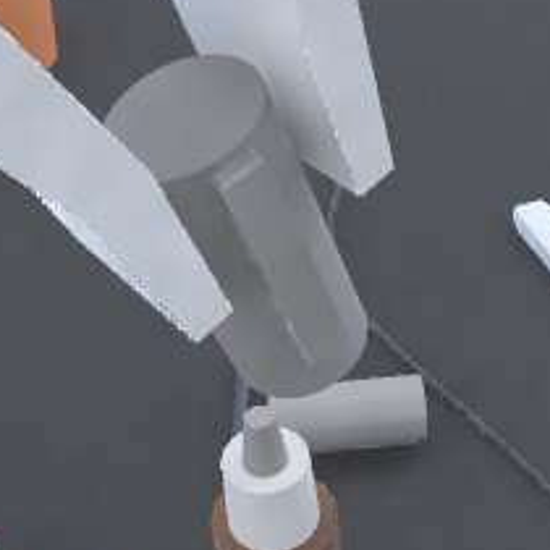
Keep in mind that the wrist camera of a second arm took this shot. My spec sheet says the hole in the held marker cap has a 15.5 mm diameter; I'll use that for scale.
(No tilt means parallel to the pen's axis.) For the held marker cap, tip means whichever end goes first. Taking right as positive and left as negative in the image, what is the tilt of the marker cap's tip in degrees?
14°
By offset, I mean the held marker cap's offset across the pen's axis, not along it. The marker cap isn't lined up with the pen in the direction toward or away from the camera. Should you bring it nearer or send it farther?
Farther
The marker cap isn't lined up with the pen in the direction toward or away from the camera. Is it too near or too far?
Too near
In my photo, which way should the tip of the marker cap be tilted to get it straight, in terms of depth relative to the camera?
Toward the camera
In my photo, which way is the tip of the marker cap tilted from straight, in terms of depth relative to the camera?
Away from the camera
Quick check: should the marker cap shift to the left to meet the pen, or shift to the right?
It should shift to the left.
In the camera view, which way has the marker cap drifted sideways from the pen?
To the right
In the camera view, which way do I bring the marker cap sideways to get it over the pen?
To the left
